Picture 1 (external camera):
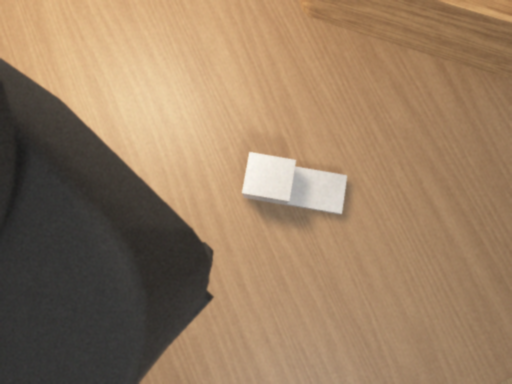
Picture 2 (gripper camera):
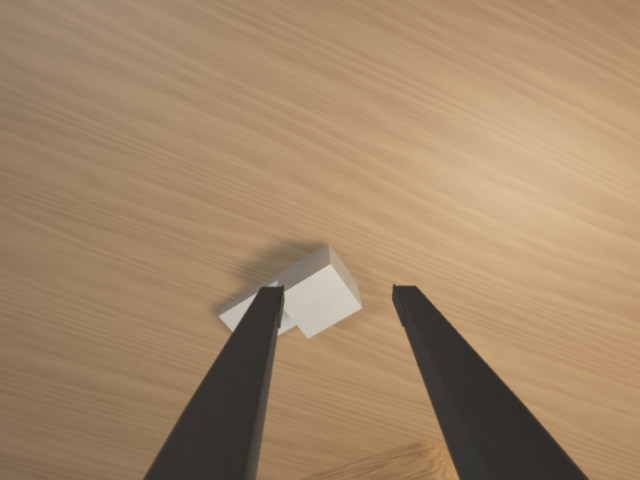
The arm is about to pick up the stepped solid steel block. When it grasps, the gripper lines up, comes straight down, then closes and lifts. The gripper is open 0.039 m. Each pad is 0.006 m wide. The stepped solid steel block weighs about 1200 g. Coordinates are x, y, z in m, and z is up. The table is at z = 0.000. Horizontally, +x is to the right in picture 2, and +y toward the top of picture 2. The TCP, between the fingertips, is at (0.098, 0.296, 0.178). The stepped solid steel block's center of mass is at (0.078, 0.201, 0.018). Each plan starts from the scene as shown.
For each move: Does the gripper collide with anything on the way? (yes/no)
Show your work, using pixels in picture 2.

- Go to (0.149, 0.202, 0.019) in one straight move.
Path of the gripper's tip: (338, 292) to (384, 295)
Height above the table: 0.178 m to 0.019 m
After 0.162 m, a finger hits the stepped solid steel block at (355, 299).
Answer: yes

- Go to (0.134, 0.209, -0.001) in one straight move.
Path of the gripper's tip: (338, 292) to (364, 277)
Height above the table: 0.178 m to -0.001 m
After 0.152 m, a finger hits the stepped solid steel block at (335, 283).
Answer: yes

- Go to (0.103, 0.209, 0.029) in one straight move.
Path of the gripper's tip: (338, 292) to (332, 295)
Height above the table: 0.178 m to 0.029 m
After 0.156 m, a finger hits the stepped solid steel block at (307, 298).
Answer: yes
